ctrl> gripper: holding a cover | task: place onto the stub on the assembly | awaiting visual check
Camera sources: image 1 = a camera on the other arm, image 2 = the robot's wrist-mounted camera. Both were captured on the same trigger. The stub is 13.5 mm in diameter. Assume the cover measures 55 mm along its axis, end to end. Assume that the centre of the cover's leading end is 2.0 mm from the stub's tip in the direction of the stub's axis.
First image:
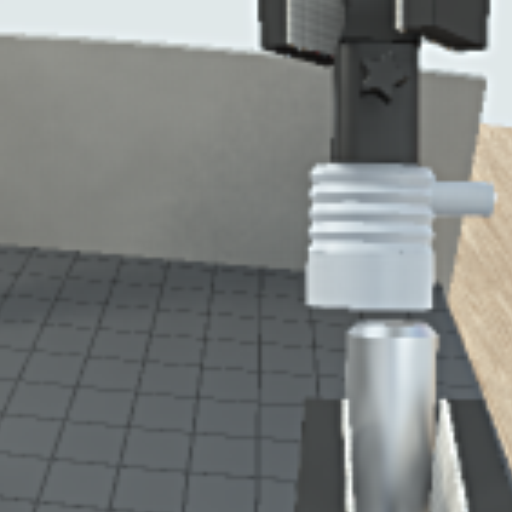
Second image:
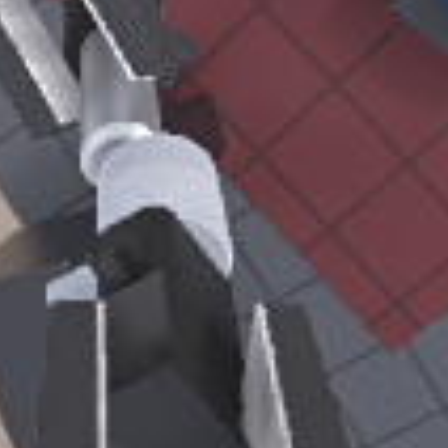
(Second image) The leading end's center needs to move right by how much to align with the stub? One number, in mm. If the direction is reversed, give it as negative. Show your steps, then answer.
Leading end at (156, 184), stub at (122, 164)
Gap along the axis ≈ 2.0 mm
Pushed straight on, it lands at (156, 177)
Its miss has a component of 32.2 px right
Scale that way ≈ 6.28 px/mm
Offset = 32.2 / 6.28 = 5.1 mm
Final answer: -5.1
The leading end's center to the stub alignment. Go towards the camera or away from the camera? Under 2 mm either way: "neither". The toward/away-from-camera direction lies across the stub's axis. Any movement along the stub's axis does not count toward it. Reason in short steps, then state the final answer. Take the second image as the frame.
The second image: leading end at (156, 184), stub at (122, 164)
The first image: leading end at (369, 306), stub at (392, 322)
Let g be the gap along the axis, d the offset away from the second image's camera, and s the offset to the right in the second image
s ≈ 5.1 mm
In the second image it looks 3.5 mm out along the axis: 0.53 g + 0.85 d - 0.02 s = 3.5
In the first image it looks 2.4 mm out along the axis: 1.0 g + 0.08 d + 0.03 s = 2.4
Solving: g = 2.0 mm, d = 3.0 mm
Final answer: Towards
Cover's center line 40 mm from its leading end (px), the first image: (374, 49)
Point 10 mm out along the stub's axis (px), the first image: (393, 255)
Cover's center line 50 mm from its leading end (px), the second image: (179, 416)
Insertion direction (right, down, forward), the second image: [0.03, -0.52, 0.85]
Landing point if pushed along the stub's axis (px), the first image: (369, 319)
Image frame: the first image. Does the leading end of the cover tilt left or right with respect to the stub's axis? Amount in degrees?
0°
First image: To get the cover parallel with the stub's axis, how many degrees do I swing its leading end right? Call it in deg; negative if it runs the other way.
0
